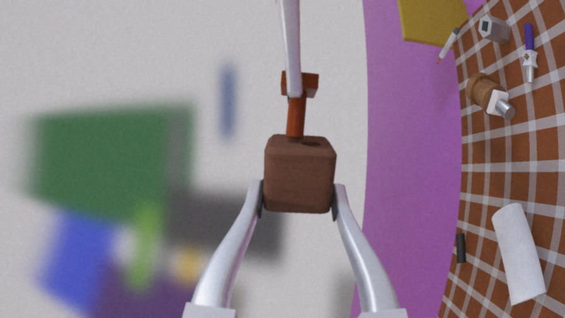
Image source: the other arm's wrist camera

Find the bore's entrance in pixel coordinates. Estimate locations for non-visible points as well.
(311, 143)
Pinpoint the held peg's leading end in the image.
(294, 137)
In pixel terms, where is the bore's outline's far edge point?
(310, 141)
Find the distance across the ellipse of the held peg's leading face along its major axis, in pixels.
18 px
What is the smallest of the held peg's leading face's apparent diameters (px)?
2 px
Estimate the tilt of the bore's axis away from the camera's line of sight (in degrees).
76°
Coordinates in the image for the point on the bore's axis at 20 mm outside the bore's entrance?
(313, 104)
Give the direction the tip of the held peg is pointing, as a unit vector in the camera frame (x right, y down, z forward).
[-0.09, 1.00, -0.01]
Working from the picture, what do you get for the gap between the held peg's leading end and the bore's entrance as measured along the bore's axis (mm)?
2 mm
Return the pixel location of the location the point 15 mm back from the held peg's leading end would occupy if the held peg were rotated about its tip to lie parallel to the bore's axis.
(296, 108)
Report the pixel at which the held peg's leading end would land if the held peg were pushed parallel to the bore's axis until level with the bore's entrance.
(294, 141)
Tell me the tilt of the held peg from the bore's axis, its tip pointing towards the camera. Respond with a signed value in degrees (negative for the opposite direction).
19
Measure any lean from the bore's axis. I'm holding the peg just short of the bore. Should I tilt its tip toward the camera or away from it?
Away from the camera.
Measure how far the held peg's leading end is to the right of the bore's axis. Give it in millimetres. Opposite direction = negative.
-9
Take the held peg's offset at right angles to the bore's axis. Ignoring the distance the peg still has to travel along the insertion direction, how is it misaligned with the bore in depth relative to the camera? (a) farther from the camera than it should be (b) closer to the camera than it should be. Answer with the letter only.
a
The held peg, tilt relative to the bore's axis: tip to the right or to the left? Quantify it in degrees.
Left, 1°
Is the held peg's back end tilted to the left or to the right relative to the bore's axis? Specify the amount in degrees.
Right, 1°
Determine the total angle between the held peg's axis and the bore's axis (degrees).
19°
